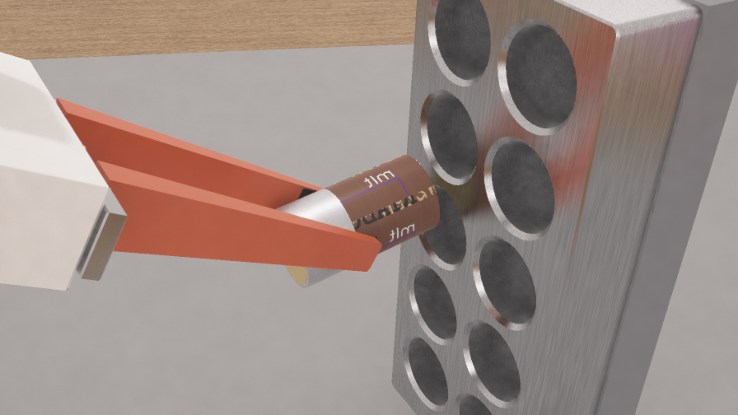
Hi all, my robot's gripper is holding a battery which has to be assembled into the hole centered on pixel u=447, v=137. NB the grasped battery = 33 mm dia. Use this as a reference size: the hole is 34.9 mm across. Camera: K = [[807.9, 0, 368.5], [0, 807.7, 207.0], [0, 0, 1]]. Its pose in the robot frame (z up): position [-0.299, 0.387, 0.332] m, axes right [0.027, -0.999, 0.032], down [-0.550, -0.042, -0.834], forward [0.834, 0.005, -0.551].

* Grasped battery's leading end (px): (417, 191)
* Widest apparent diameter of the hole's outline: 87 px
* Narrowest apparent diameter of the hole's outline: 48 px
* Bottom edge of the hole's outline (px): (459, 179)
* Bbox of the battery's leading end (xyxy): [396, 154, 440, 227]
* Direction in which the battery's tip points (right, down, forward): [0.85, -0.38, 0.37]
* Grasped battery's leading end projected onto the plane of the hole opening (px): (435, 186)
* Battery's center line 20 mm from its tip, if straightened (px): (376, 203)
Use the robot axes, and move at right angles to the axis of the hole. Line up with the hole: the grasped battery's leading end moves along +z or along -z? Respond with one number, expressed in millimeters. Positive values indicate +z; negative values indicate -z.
25.5
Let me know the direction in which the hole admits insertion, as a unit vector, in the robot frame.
[0.54, -0.84, 0.00]
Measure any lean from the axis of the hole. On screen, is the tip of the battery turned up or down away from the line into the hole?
up
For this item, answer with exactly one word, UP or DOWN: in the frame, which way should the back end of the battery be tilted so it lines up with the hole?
UP
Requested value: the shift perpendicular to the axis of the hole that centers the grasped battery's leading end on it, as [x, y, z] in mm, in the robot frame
[-4.3, -2.7, 25.5]
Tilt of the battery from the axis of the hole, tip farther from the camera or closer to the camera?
Closer
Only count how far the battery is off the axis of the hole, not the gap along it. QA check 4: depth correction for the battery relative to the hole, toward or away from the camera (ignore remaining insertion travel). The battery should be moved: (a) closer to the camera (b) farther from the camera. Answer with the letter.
a
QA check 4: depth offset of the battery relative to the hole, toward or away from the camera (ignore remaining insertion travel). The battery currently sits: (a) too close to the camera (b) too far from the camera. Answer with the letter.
b
